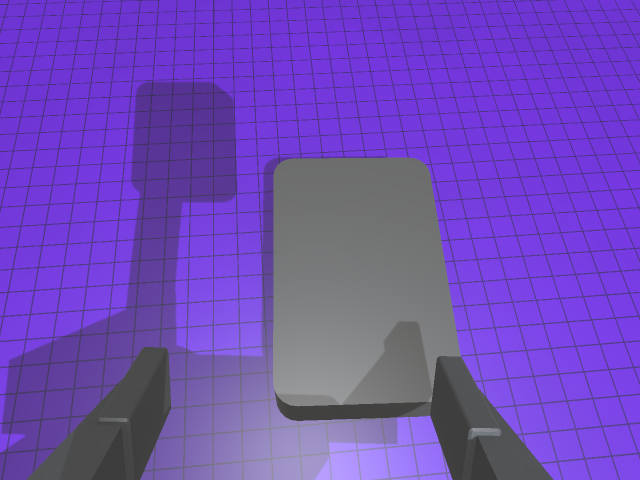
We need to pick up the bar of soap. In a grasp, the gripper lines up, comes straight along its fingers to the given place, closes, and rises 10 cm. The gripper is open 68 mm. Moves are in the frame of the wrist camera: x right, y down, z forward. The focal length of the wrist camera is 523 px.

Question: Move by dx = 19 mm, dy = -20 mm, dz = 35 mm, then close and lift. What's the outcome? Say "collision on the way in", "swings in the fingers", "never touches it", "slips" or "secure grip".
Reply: secure grip
